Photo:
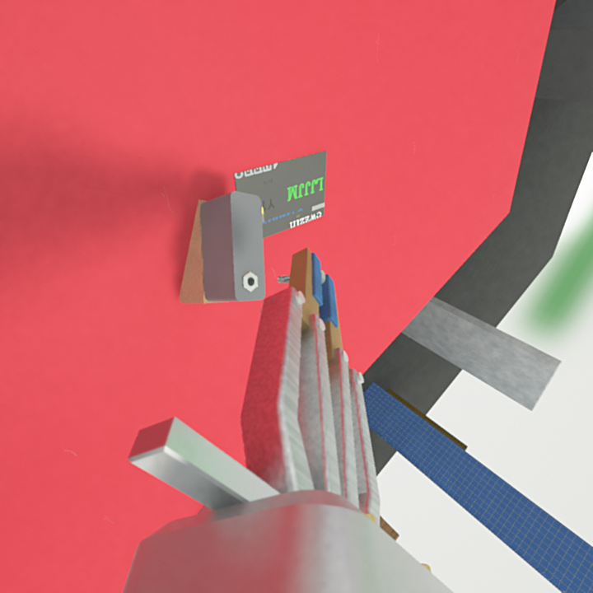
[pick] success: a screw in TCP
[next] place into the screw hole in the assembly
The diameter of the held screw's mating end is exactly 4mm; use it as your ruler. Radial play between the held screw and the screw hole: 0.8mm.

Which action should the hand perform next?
It's lined up and straight, so guide it straight in.

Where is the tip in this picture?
(279, 279)

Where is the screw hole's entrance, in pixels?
(251, 281)

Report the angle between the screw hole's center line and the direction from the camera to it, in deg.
39

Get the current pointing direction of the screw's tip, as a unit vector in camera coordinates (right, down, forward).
[-0.72, 0.01, 0.70]

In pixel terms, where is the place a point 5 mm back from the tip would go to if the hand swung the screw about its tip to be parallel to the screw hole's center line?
(286, 279)

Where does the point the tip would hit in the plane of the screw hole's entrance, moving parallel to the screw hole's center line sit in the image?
(251, 281)

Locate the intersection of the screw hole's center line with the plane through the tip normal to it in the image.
(279, 279)
